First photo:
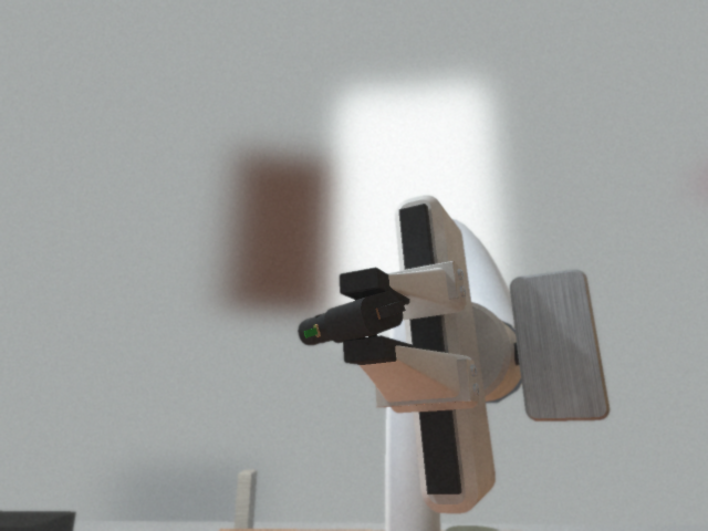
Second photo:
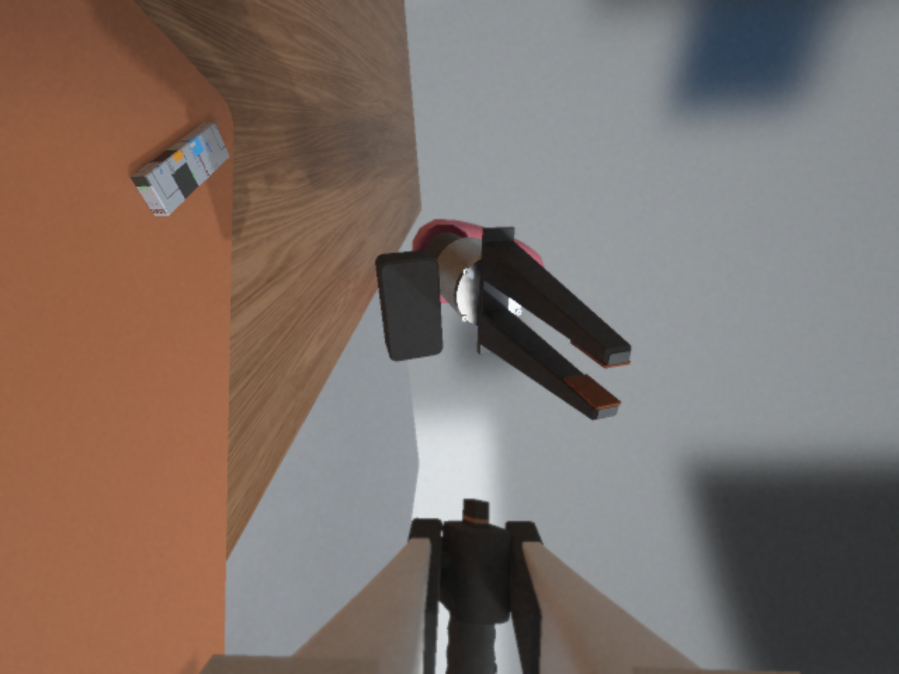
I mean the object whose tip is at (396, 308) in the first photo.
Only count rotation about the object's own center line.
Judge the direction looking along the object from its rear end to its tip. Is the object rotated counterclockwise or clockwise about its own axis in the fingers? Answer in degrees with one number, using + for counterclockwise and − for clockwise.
-17.1

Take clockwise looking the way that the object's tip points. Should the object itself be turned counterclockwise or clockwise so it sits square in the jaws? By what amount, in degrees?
counterclockwise, 17.1°
